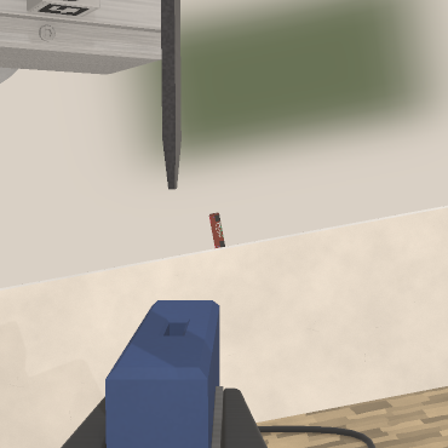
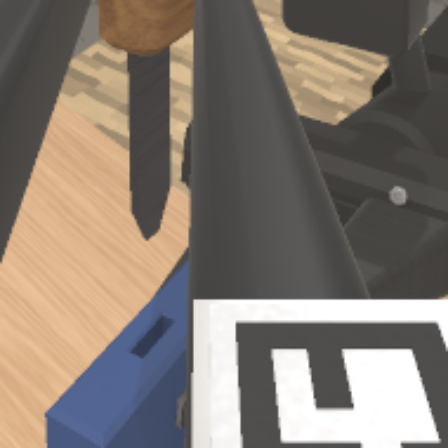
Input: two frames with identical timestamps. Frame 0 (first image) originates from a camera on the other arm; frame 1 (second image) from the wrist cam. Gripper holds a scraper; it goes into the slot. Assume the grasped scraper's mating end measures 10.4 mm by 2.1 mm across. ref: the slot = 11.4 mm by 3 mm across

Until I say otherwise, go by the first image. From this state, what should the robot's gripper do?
It's lined up and straight, so guide it straight in.
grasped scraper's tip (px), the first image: x=172, y=189
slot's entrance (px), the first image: x=175, y=326
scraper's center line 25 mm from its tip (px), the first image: x=171, y=32
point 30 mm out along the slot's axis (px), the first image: x=173, y=144
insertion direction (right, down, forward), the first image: [0.00, 1.00, 0.09]
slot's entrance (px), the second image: x=152, y=333
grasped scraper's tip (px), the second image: x=151, y=234
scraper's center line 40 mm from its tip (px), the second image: x=149, y=42
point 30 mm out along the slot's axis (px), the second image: x=150, y=200
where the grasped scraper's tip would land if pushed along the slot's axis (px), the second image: x=153, y=334
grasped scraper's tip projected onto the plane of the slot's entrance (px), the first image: x=173, y=326
